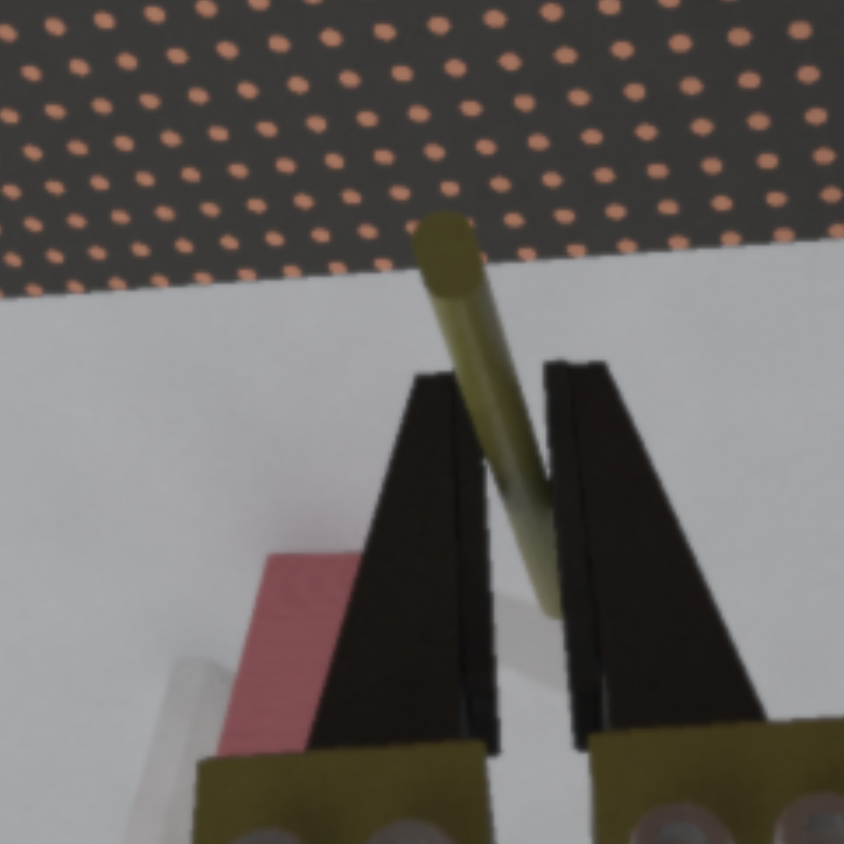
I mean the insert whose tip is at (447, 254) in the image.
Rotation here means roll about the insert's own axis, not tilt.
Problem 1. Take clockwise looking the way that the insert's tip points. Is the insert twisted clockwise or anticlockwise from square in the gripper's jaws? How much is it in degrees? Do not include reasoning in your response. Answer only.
12° clockwise
